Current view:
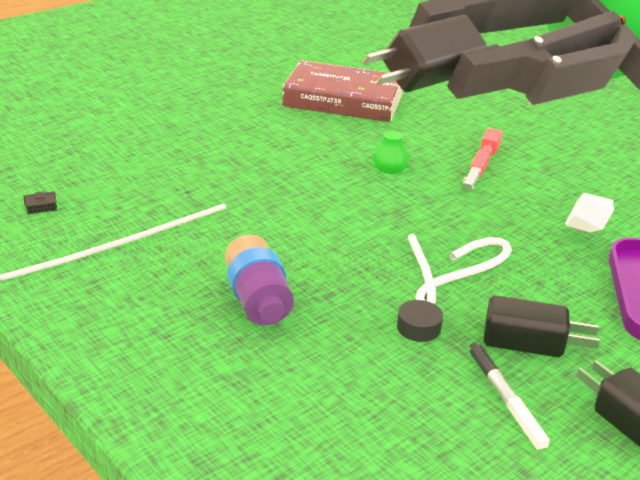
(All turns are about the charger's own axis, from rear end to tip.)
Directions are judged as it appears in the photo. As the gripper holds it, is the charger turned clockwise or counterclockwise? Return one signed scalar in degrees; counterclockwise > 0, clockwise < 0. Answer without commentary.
-11
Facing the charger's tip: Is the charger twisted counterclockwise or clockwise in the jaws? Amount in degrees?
11 degrees clockwise
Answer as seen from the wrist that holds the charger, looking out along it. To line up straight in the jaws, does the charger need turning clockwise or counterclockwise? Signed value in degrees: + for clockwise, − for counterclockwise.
11
